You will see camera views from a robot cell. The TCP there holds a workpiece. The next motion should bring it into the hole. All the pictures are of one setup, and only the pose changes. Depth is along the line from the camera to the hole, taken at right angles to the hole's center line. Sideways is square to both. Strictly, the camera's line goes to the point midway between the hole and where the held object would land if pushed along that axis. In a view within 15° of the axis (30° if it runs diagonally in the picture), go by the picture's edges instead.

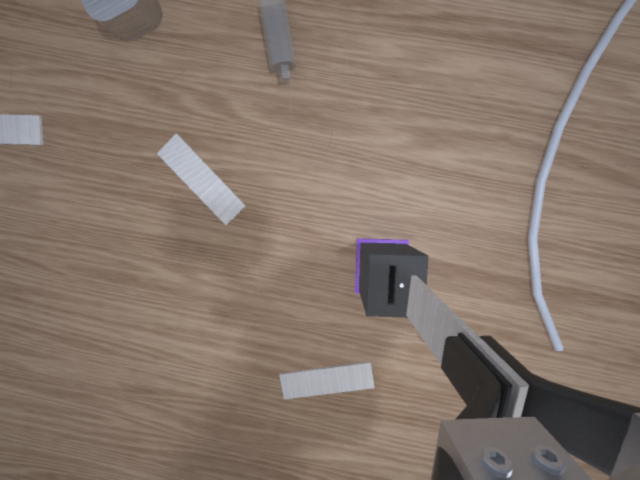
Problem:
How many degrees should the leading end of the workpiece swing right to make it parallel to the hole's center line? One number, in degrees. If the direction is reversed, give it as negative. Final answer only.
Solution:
7
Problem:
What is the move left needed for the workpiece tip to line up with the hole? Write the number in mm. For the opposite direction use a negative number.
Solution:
4
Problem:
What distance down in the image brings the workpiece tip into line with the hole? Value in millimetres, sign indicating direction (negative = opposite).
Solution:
1
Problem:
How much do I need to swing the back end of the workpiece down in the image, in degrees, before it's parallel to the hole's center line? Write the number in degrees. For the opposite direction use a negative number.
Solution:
-9
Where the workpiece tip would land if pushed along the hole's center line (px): [400, 283]

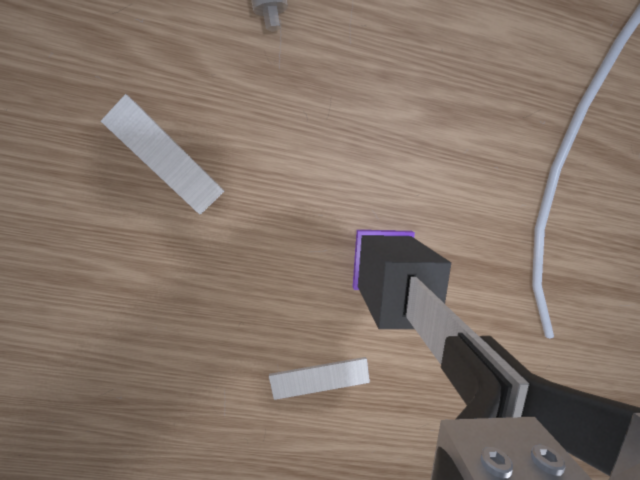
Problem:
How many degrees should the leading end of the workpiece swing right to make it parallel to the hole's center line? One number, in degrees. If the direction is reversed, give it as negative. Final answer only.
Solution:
0
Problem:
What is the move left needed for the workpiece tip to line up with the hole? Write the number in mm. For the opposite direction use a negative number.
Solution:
0
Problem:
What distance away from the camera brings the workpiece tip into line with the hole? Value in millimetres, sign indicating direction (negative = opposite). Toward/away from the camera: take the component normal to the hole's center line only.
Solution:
0
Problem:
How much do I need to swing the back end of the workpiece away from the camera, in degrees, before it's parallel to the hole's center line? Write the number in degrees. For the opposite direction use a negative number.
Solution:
0
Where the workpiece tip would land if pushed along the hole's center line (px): [409, 294]

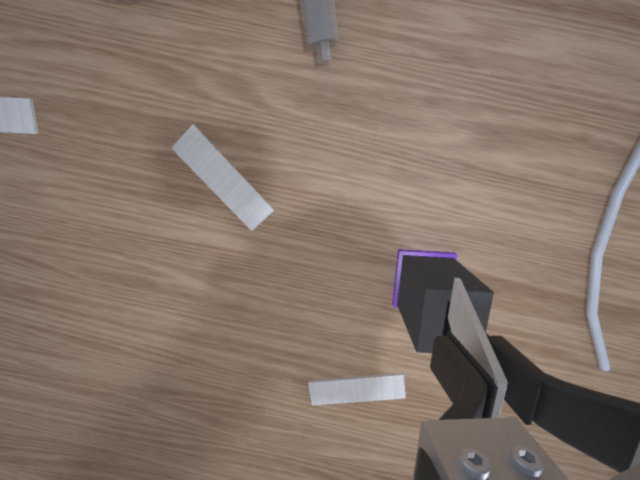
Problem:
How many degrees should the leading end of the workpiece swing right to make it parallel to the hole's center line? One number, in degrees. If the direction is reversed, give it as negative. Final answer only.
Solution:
-9
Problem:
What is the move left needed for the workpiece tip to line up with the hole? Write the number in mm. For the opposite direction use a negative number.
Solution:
8
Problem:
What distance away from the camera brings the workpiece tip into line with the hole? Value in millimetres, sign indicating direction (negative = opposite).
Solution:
10
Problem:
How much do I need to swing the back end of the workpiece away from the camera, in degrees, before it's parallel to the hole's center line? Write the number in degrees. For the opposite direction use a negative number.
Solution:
8
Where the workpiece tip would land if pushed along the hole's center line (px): [452, 296]

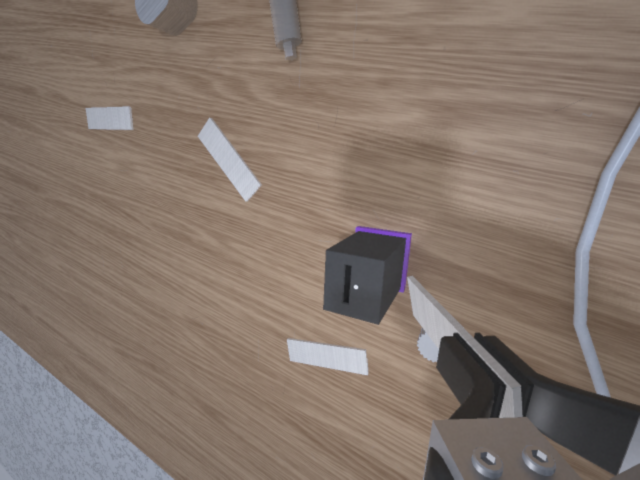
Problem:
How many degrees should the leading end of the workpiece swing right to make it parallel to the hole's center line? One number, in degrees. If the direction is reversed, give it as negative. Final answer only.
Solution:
31
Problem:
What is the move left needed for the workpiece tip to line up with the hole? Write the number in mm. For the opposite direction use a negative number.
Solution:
32
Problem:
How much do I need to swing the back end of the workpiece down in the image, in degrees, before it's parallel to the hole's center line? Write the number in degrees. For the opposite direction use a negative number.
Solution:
-1
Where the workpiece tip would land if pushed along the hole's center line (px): [413, 294]

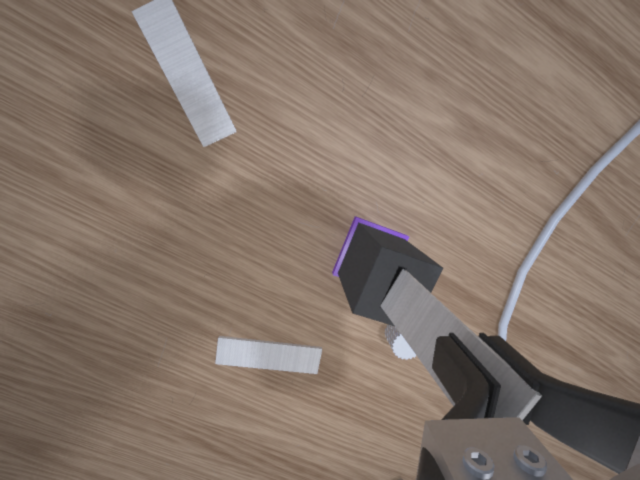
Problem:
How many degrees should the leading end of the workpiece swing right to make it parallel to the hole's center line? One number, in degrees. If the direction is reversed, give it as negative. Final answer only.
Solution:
8
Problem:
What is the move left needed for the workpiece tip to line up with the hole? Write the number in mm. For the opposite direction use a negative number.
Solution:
0
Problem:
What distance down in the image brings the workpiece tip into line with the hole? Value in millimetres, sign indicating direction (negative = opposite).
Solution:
0
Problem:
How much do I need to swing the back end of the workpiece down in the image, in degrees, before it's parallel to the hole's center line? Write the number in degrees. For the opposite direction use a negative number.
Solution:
-5
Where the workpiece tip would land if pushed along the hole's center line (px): [393, 288]

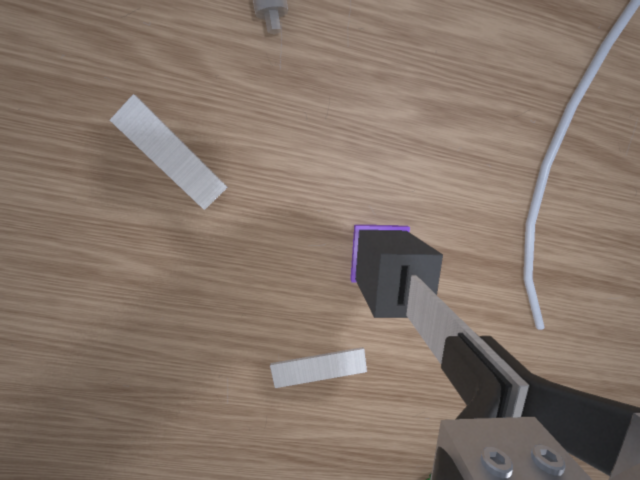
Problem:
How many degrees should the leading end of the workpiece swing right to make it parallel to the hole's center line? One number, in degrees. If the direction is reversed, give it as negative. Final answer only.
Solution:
0
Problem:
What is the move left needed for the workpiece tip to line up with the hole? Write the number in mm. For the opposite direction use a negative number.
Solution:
0
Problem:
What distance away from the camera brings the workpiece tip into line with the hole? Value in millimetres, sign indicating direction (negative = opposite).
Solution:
0
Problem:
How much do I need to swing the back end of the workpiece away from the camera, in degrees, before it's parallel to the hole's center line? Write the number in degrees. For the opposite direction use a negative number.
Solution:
0
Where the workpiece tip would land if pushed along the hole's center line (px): [402, 285]

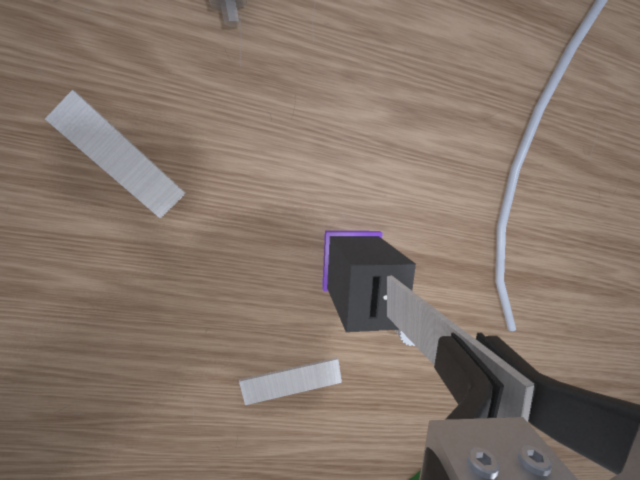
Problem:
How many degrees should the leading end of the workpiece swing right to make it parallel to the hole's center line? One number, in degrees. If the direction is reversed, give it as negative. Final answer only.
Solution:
5
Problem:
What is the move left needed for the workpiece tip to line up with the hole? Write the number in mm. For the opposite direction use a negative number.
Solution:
5
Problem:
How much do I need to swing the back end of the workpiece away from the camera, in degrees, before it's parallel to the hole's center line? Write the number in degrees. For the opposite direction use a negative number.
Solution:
-5
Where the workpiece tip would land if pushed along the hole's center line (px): [385, 291]

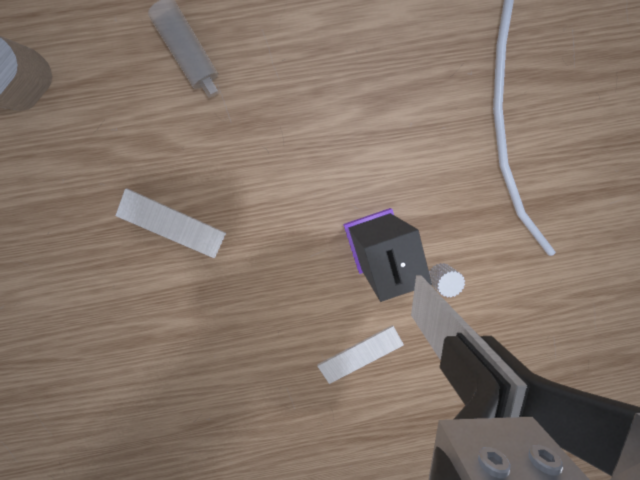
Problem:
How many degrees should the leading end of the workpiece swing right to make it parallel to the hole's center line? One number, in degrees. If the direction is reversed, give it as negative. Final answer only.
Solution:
-2
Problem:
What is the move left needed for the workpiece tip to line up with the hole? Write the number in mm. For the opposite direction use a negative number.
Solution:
1
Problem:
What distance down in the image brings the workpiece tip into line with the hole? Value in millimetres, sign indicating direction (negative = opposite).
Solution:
-2
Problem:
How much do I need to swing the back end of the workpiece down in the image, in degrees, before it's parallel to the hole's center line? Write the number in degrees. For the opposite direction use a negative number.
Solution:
0
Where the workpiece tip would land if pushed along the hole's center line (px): [394, 271]
